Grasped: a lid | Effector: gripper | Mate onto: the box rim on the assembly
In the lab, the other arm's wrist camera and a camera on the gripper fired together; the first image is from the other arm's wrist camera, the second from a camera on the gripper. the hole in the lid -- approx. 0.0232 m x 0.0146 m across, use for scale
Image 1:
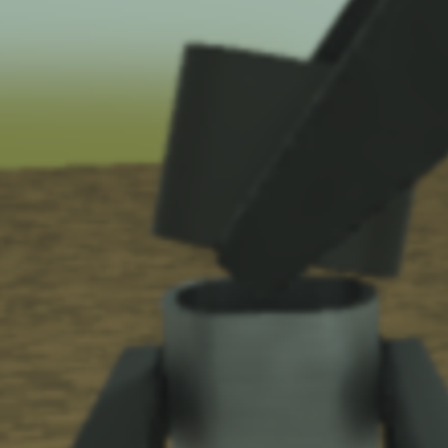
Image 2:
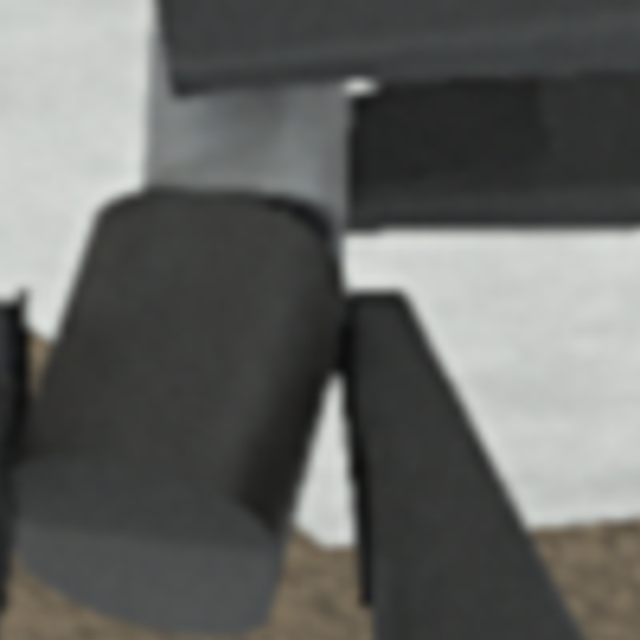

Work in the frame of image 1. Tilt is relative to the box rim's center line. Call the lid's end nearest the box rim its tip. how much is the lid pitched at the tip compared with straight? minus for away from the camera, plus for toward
+12°
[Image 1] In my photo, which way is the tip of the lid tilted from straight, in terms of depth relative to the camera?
Toward the camera
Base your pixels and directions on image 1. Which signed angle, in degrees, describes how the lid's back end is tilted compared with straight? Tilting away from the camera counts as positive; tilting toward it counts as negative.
+12°
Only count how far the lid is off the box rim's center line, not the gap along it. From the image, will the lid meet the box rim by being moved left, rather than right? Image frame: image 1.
Yes
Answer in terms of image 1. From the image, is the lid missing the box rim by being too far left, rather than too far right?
No
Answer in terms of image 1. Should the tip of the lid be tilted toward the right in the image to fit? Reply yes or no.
yes
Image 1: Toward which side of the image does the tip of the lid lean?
Left
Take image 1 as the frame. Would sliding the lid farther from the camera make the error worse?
Yes
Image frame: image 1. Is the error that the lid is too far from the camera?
Yes
